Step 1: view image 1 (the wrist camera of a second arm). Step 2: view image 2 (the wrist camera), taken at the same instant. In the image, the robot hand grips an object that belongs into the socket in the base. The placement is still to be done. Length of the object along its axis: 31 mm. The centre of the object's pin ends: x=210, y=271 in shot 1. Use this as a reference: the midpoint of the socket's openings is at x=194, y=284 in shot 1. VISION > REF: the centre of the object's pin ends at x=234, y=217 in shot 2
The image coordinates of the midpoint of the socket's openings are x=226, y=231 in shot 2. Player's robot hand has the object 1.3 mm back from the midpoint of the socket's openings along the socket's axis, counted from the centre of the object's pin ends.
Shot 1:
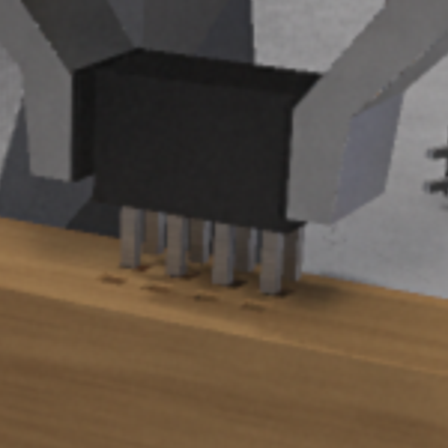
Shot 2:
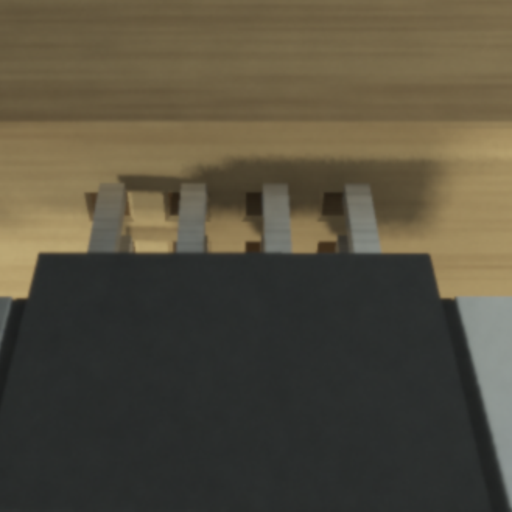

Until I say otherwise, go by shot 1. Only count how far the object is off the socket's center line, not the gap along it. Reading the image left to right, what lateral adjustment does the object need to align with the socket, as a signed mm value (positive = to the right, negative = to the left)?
-2.5 mm
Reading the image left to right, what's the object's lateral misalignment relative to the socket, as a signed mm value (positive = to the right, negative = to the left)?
+2.5 mm
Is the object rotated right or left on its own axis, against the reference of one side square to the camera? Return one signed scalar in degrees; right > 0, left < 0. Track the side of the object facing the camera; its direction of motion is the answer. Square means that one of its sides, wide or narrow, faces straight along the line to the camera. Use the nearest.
-25
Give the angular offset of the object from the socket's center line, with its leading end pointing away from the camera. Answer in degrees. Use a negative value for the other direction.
0
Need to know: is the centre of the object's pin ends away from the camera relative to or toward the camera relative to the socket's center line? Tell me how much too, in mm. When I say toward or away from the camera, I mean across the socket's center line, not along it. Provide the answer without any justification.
away, 3.1 mm
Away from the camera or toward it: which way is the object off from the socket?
away
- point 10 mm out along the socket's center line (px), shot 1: x=196, y=222
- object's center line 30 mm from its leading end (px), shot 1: x=219, y=80
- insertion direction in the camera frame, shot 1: [-0.03, 0.92, 0.39]
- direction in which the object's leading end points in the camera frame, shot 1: [-0.03, 0.92, 0.39]
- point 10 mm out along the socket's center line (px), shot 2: x=225, y=313
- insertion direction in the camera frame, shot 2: [0.00, -0.66, 0.75]
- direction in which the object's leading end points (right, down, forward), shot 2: [0.00, -0.65, 0.76]
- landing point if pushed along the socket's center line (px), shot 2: x=234, y=208
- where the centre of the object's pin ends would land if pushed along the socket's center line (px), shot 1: x=210, y=279
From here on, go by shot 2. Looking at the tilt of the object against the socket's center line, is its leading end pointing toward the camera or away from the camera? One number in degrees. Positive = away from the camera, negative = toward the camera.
0
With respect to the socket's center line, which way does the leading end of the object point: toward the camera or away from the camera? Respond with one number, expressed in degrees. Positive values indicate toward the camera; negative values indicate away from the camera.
0
